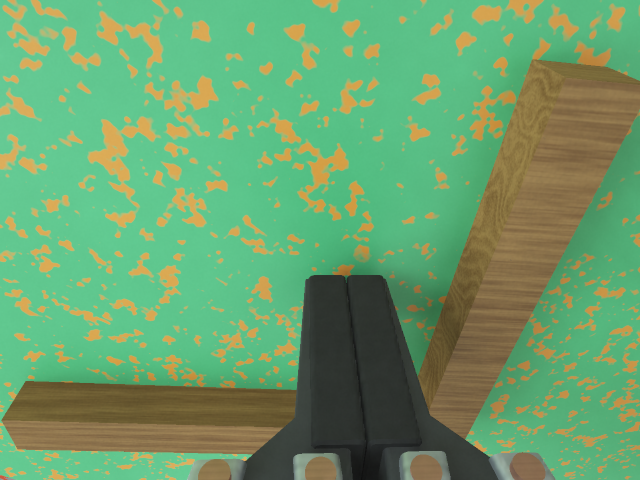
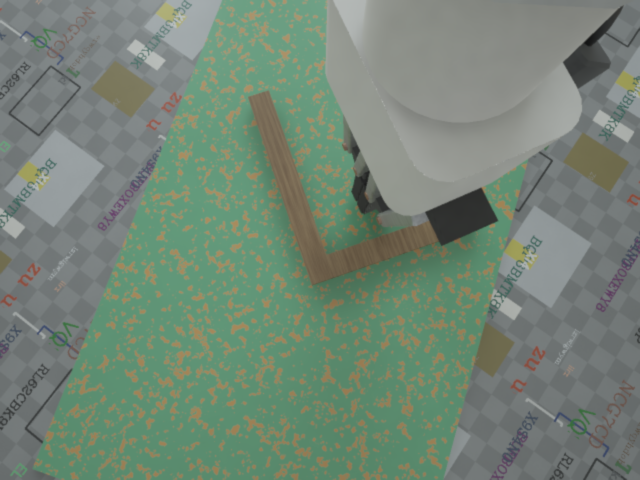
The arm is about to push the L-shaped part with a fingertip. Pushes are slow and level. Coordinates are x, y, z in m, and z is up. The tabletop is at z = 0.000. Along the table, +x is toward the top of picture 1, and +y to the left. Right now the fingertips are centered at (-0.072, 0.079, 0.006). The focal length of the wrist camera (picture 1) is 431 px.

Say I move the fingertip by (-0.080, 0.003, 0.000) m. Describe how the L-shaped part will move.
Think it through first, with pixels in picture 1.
The push goes from (343, 309) to (328, 472).
In picture 1, it goes mostly down.
The center of mass is at (340, 371).
The push's line passes through the center of mass.
Pushing down, through the center of mass, slides it with almost no turn.
Answer: It slides along with almost no turn.

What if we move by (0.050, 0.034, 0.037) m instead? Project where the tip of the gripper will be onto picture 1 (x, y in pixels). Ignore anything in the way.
(79, 225)

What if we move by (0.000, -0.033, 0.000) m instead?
(474, 306)

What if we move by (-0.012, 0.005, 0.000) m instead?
(325, 341)
